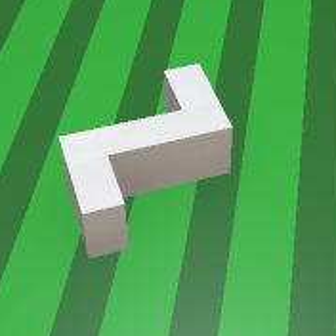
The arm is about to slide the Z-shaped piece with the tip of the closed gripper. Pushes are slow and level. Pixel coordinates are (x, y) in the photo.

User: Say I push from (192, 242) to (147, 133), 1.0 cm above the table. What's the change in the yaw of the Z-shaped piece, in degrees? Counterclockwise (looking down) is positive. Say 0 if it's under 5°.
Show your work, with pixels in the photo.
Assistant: In the photo, it goes mostly up.
The center of mass is at (147, 155). Projected to the push's height, it's at (147, 164).
The push's line passes right of the center of mass.
Pushing up, right of the center of mass, turns it counterclockwise.
Answer: 20
